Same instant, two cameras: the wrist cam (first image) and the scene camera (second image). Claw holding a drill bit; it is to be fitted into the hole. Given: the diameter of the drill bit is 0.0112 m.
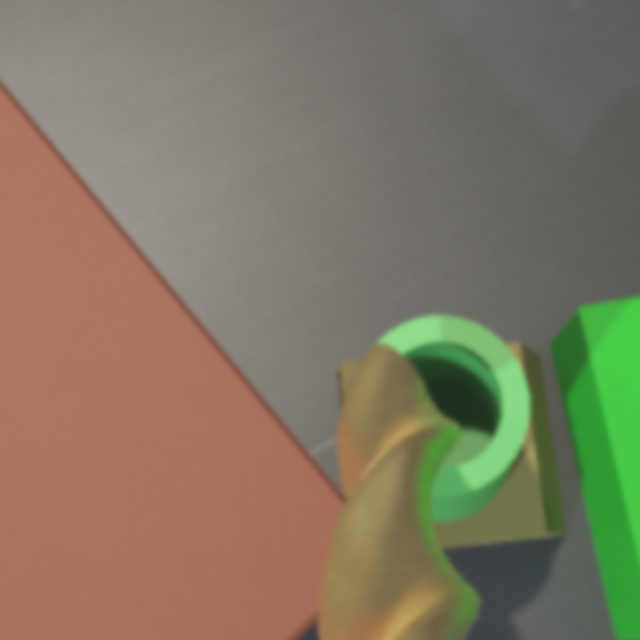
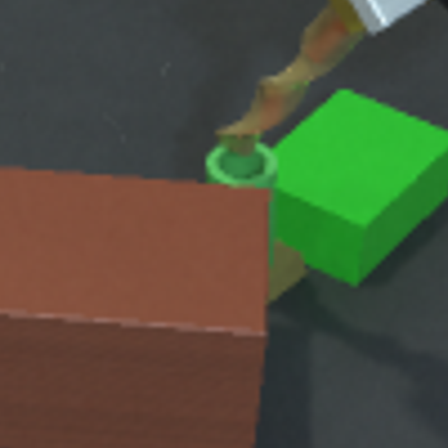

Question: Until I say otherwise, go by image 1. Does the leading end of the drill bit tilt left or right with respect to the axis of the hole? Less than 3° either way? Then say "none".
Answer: none
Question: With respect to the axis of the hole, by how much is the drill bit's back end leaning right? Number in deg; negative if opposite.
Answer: +1
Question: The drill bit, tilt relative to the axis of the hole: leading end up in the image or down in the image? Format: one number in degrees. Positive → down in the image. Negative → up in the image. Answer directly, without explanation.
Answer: -31
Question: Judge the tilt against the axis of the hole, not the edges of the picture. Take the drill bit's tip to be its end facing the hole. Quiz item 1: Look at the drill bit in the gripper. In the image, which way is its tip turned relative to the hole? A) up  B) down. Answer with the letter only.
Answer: A
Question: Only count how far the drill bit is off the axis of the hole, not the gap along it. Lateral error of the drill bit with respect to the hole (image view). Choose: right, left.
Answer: Left
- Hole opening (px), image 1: (440, 403)
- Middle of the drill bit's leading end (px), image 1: (399, 393)
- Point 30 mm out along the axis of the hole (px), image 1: (441, 346)
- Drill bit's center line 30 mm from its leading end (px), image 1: (399, 547)
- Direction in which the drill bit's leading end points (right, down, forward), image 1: [0.00, -0.13, 0.99]
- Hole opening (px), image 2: (242, 162)
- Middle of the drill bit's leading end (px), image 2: (233, 142)
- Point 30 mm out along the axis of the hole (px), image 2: (244, 72)
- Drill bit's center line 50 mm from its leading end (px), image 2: (317, 51)
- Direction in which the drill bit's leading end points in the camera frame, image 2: [-0.34, 0.39, 0.85]
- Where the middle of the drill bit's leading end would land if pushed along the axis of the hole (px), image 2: (233, 170)
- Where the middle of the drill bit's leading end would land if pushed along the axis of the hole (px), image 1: (402, 408)
